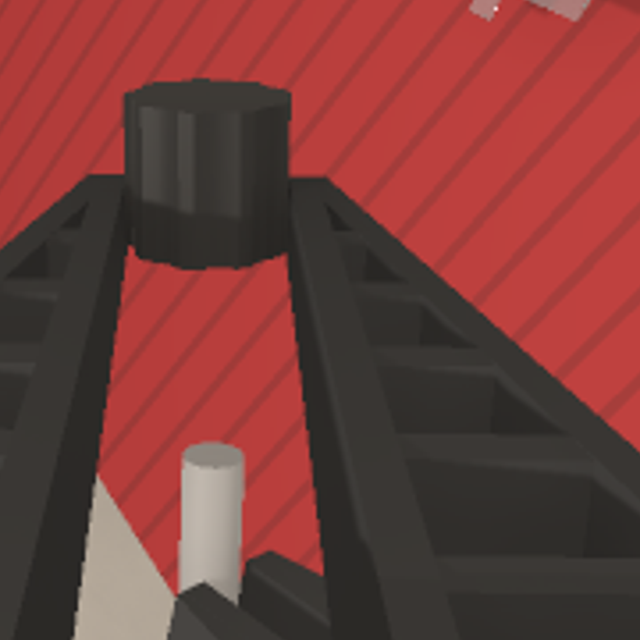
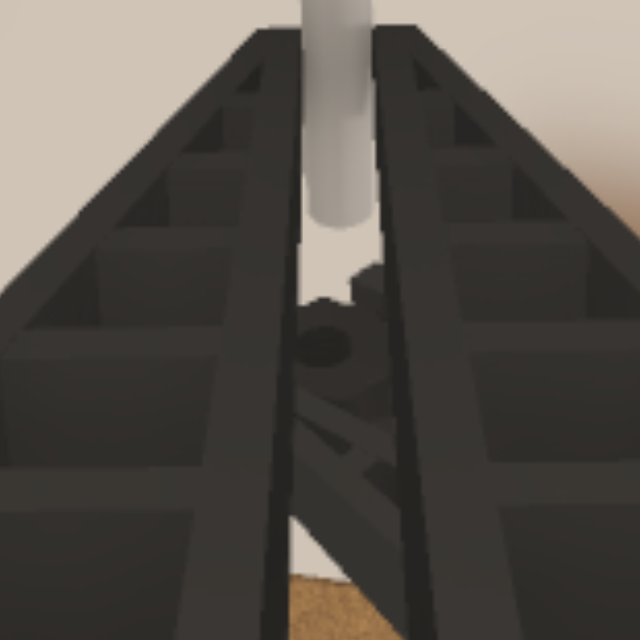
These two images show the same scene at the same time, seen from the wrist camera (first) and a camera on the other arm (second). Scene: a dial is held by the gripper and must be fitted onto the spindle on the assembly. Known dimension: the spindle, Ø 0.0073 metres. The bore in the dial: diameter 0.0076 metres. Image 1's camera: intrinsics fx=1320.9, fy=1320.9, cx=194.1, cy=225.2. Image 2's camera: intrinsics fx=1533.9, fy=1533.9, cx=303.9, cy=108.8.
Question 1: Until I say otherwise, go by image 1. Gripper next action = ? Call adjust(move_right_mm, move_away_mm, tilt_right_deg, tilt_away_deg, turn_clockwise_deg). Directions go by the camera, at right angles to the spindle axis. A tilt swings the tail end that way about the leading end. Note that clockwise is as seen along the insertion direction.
adjust(1.4, -4.8, 1, 3, 0)
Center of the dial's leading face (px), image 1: (207, 244)
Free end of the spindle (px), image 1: (213, 455)
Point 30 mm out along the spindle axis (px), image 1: (221, 209)
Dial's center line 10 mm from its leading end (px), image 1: (208, 162)
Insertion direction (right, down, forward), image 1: [-0.03, 0.97, 0.25]
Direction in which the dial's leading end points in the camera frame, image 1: [0.00, 0.95, 0.30]
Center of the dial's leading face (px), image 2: (323, 346)
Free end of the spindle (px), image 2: (340, 208)
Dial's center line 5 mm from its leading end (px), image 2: (326, 377)
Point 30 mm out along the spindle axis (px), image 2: (343, 404)
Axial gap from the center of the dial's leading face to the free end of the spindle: 25 mm
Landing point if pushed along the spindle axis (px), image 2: (318, 185)
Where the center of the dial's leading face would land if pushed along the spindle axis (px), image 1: (201, 438)
